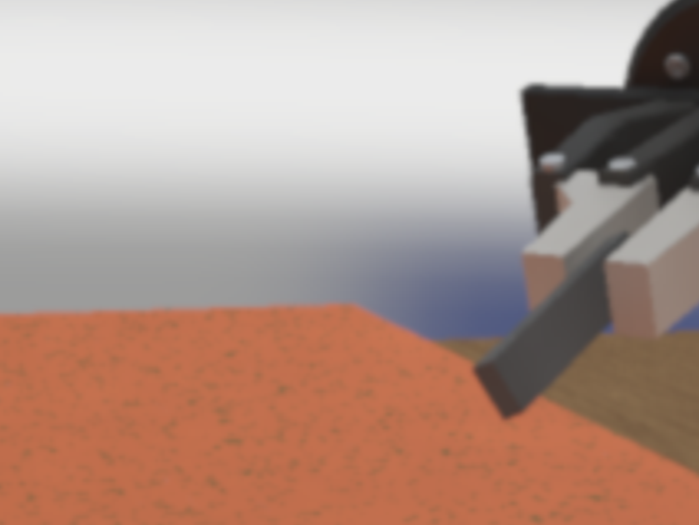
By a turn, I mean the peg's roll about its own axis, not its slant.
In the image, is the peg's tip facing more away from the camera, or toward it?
Toward
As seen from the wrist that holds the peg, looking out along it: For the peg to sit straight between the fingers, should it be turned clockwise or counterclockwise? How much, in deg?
26° counterclockwise
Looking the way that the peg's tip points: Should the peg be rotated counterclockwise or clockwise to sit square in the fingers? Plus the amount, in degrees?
26° counterclockwise
